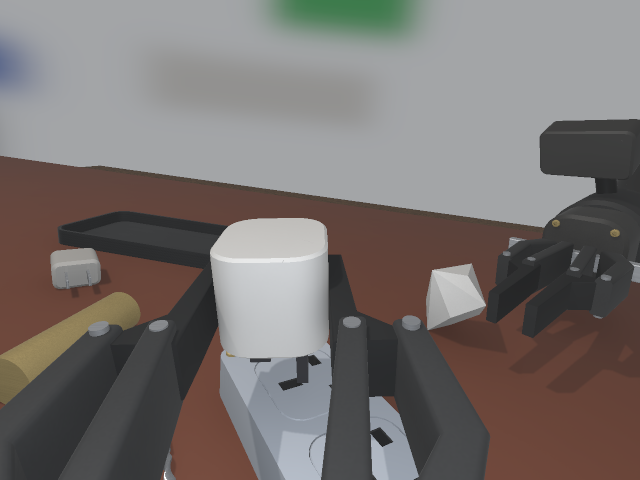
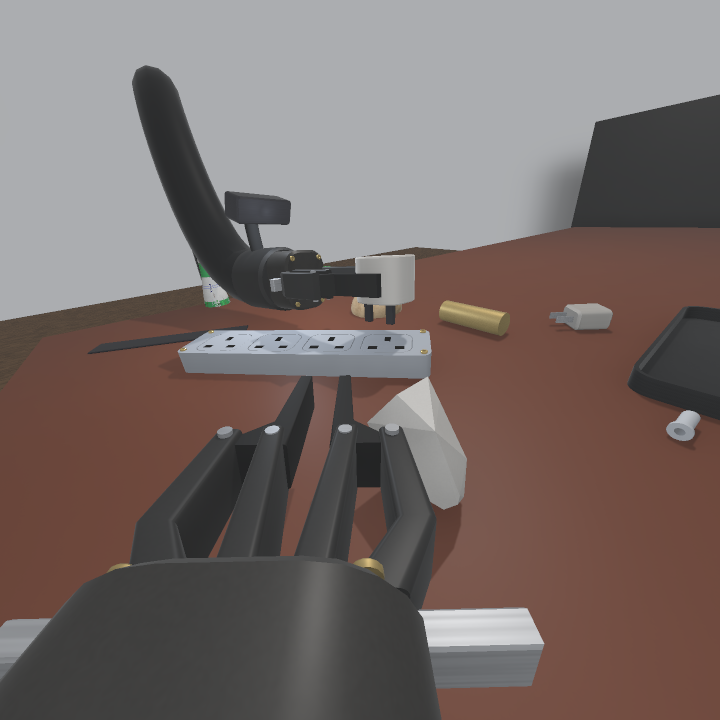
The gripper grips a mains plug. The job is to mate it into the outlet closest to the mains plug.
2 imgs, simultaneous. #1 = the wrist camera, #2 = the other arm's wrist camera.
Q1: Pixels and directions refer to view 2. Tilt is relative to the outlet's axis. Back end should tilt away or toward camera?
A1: toward
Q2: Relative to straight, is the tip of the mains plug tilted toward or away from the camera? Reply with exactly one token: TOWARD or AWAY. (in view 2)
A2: TOWARD
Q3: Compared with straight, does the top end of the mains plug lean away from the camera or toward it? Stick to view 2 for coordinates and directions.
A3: away
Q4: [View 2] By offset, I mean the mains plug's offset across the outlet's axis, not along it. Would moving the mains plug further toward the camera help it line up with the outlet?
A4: Yes
